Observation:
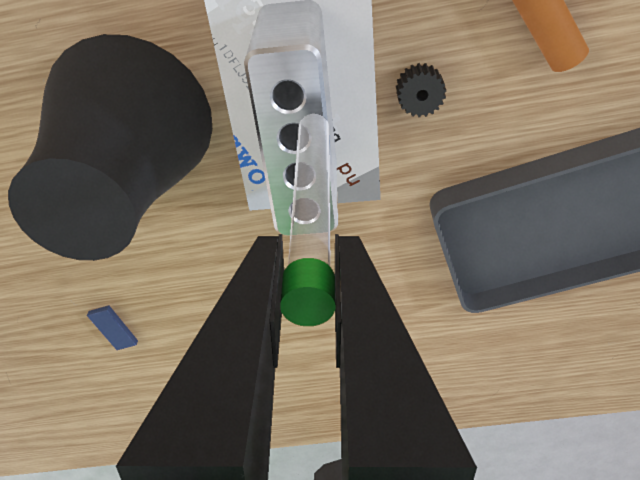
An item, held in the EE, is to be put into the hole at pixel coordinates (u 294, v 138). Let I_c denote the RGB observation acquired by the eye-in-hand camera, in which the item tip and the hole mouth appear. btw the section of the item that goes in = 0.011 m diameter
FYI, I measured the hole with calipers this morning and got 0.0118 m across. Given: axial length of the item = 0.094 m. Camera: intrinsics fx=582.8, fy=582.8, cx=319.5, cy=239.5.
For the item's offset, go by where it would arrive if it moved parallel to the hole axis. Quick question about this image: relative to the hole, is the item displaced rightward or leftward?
It's displaced rightward.
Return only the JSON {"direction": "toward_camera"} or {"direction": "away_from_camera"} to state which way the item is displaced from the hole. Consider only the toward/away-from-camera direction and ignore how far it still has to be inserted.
{"direction": "toward_camera"}
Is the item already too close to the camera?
Yes
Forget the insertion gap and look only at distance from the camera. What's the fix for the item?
Move it away from the camera.
